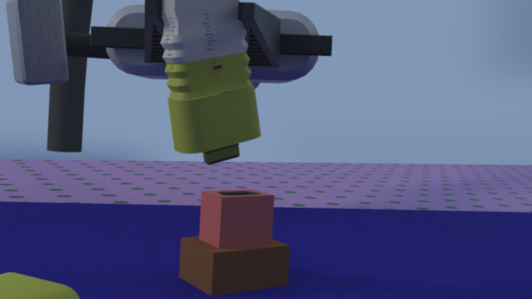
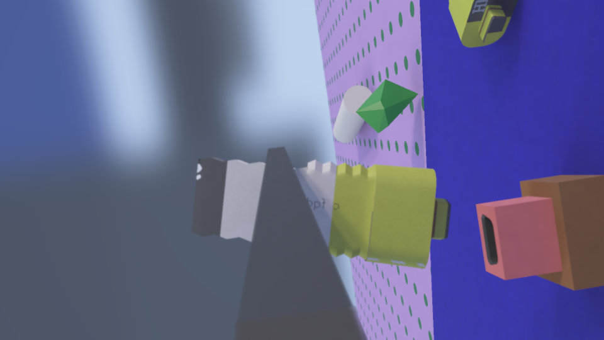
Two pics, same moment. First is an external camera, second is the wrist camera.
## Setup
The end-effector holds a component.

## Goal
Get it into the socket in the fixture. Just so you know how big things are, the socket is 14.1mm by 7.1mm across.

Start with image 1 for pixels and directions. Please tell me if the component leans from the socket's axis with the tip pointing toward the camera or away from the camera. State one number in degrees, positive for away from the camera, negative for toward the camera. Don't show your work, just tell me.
11
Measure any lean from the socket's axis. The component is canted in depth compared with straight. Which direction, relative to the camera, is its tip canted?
Away from the camera
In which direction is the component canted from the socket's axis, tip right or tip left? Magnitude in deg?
10 degrees right
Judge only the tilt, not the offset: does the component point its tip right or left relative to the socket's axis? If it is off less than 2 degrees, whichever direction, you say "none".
right
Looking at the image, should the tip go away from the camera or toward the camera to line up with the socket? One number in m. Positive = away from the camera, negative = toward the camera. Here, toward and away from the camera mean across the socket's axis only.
0.0043
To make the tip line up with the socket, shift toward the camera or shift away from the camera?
away
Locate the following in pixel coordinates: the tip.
(220, 159)
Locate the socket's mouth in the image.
(238, 193)
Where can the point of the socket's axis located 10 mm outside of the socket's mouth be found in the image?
(239, 164)
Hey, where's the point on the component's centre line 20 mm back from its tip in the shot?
(212, 101)
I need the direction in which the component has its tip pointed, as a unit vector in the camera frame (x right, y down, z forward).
[0.11, 0.96, 0.25]
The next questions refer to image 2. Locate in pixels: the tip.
(447, 220)
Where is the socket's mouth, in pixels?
(489, 240)
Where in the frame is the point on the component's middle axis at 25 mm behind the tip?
(363, 211)
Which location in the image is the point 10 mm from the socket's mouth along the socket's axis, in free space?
(457, 245)
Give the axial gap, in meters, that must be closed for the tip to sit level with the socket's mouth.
0.0117 m
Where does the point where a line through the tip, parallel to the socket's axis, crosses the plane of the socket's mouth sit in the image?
(485, 214)
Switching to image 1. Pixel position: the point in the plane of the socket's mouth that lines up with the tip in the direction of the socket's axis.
(218, 193)
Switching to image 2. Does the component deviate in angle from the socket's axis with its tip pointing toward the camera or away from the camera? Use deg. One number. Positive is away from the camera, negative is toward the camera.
-1
